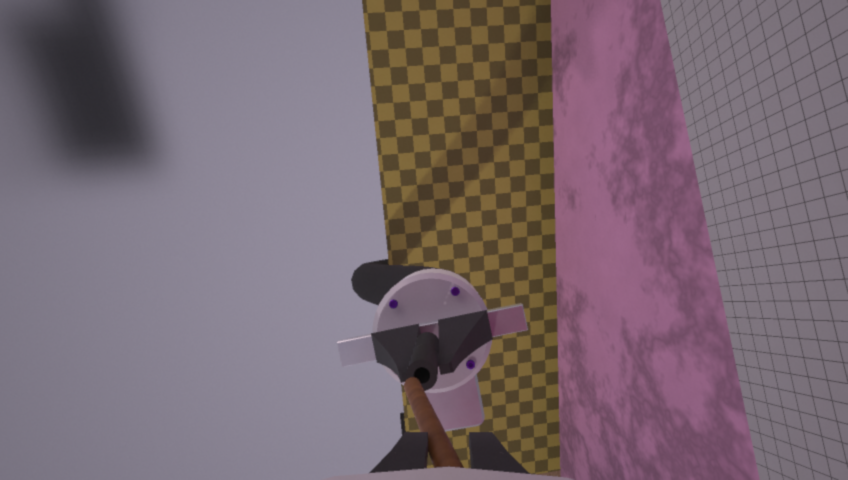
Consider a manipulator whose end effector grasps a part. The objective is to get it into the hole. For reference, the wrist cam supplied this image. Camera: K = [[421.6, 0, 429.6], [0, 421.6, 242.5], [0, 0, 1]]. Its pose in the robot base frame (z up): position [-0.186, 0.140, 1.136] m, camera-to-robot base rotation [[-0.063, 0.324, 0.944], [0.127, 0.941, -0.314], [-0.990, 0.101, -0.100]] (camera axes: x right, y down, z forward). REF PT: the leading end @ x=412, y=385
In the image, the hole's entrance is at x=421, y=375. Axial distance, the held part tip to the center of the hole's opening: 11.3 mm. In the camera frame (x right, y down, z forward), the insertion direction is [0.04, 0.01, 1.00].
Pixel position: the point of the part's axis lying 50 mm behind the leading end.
x=447, y=464
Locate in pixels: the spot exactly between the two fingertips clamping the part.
x=448, y=440
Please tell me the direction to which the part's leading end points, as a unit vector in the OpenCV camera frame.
[-0.18, 0.02, 0.98]
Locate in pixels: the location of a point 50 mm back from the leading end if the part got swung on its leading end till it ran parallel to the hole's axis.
x=391, y=470
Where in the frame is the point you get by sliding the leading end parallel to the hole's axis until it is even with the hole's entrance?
x=414, y=374
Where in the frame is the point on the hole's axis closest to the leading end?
x=419, y=386
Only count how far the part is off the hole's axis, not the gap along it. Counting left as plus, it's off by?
2.4 mm
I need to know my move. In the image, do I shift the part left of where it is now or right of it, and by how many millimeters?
Right of it, 2.4 mm
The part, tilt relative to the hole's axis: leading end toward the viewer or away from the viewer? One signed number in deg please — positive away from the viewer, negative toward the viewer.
3
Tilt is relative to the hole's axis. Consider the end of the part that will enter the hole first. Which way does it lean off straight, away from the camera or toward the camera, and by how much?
Away from the camera, 3°
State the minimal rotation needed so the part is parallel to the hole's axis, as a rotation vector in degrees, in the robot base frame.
[4, 12, 0]
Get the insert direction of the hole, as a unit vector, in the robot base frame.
[0.94, -0.30, -0.14]
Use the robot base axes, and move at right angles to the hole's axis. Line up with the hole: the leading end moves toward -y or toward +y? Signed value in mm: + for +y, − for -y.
0.5
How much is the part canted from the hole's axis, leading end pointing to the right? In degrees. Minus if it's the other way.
-12
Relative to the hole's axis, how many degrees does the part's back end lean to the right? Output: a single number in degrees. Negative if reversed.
12
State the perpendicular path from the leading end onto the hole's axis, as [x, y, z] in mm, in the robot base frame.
[-0.2, 0.5, -2.4]
